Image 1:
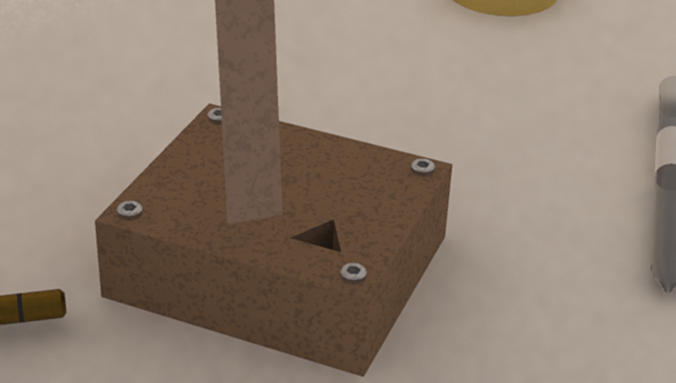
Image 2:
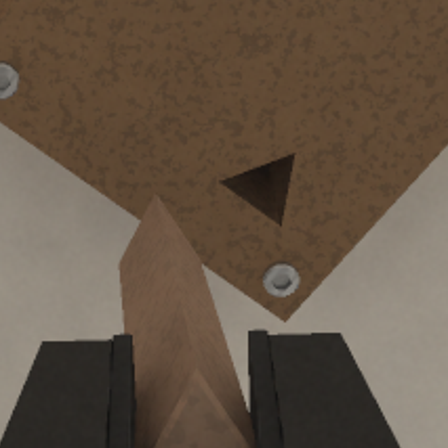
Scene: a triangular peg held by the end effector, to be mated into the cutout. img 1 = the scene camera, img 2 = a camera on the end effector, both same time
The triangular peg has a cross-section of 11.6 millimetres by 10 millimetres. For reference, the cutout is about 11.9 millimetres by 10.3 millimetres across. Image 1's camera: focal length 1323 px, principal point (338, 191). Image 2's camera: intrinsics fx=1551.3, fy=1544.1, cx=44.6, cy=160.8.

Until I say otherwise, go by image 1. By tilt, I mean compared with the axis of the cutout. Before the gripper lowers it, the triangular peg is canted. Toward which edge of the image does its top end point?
Left

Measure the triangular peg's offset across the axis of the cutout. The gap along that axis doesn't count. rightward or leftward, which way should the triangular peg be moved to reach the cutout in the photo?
rightward

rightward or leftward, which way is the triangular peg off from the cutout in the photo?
leftward

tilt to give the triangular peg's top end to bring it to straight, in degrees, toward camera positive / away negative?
+12°

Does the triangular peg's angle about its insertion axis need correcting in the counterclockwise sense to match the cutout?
No.

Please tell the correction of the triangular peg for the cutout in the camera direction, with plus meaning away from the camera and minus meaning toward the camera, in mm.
+7.2 mm

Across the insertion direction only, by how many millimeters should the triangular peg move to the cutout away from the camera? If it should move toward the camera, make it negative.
+7.2 mm
